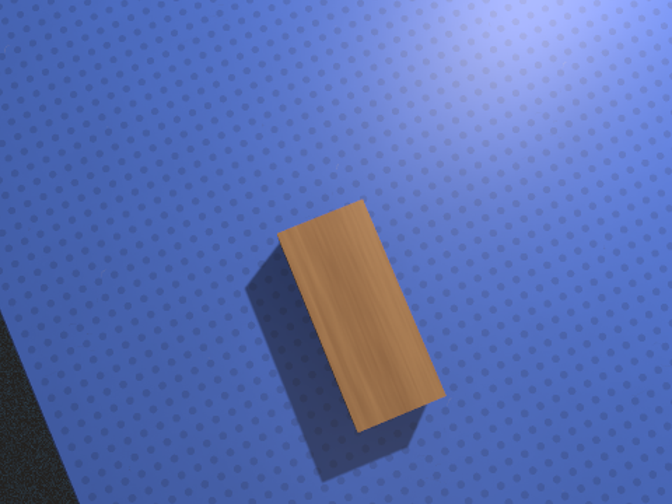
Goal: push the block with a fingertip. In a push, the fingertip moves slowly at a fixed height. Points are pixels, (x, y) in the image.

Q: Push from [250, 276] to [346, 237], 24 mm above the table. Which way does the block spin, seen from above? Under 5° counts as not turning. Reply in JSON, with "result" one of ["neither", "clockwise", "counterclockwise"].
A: {"result": "clockwise"}
